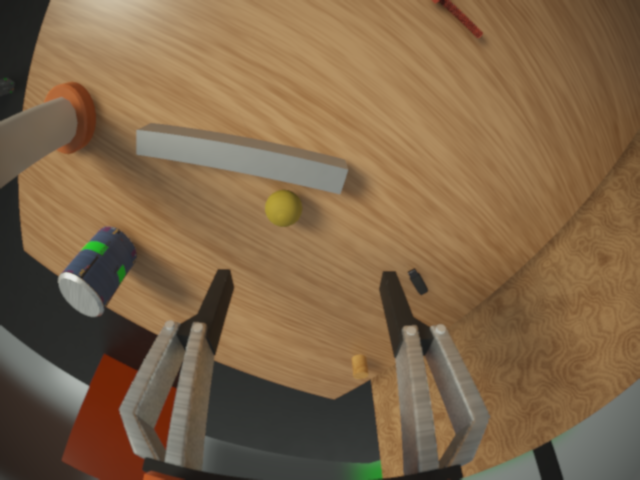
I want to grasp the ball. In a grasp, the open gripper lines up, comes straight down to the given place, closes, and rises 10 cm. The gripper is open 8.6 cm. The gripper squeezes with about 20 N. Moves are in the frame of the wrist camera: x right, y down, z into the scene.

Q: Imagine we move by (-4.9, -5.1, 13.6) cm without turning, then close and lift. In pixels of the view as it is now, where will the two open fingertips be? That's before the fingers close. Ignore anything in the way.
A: (227, 213) and (306, 213)

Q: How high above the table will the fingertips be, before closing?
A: 2.4 cm

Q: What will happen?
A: It's held firmly, and lifts cleanly.
